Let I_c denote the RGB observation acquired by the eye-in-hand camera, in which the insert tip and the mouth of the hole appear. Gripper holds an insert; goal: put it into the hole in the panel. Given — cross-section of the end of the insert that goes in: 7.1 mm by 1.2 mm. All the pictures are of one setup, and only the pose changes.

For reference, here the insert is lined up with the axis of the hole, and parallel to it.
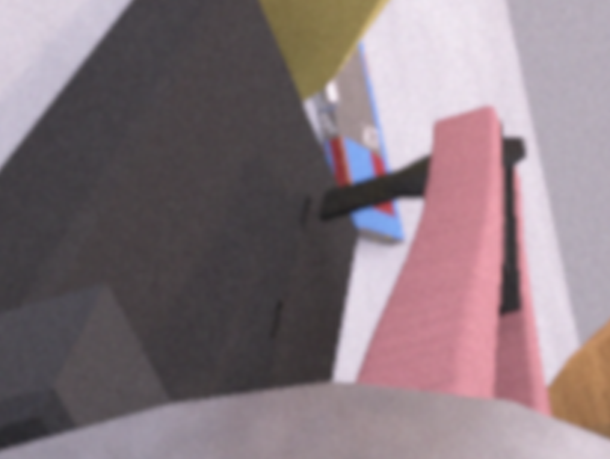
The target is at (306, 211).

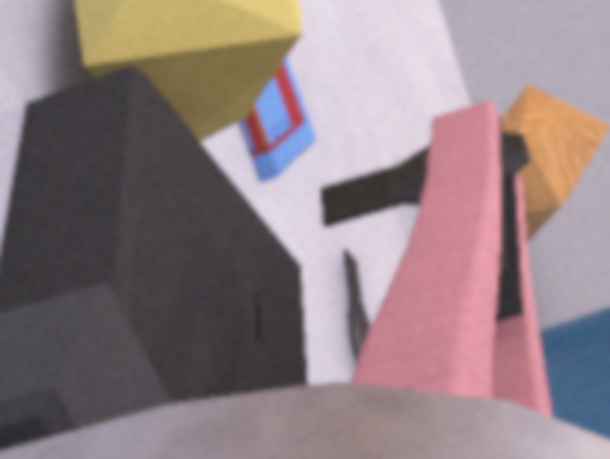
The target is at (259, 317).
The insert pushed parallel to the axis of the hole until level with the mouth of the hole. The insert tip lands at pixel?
(247, 232)

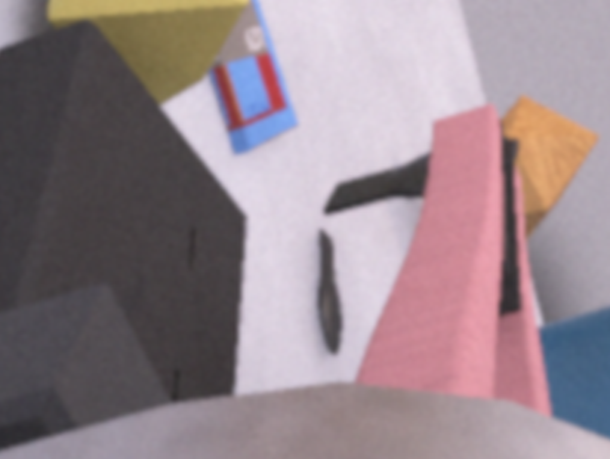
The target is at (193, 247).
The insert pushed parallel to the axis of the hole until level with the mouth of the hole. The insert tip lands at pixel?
(178, 247)

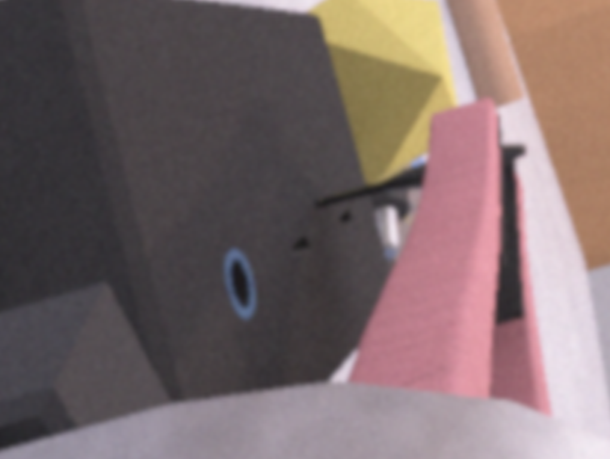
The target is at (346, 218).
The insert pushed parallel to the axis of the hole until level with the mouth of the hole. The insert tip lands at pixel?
(320, 202)

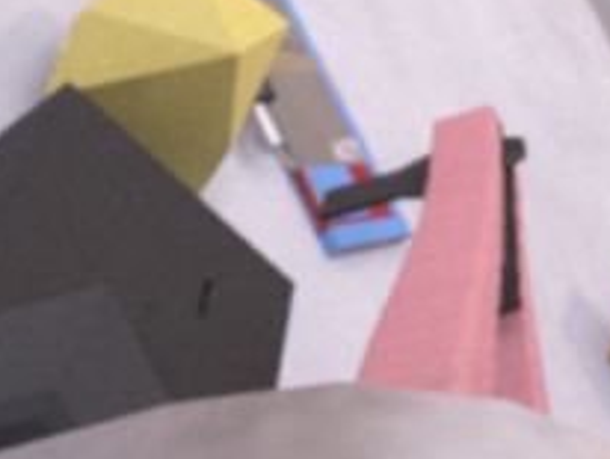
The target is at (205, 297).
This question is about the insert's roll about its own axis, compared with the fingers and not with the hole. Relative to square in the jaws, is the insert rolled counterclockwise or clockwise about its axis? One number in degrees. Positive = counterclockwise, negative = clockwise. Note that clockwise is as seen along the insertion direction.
0
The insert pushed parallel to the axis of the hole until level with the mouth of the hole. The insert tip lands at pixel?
(200, 289)

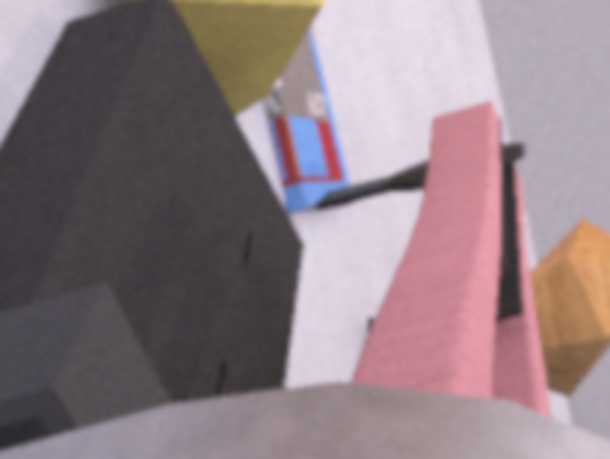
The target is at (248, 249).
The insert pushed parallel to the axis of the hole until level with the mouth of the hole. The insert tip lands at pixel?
(247, 223)

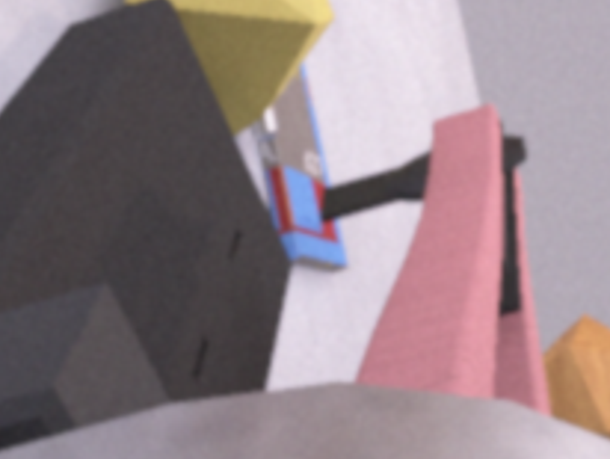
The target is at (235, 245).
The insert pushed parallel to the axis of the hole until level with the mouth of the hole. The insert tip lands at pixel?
(229, 234)

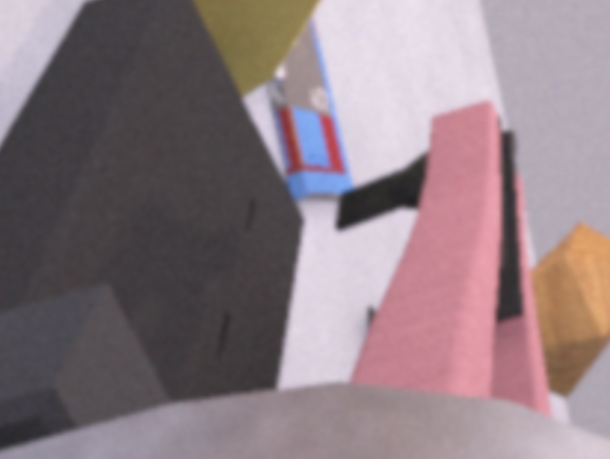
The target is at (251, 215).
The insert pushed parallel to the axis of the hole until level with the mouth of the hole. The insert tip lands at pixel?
(252, 237)
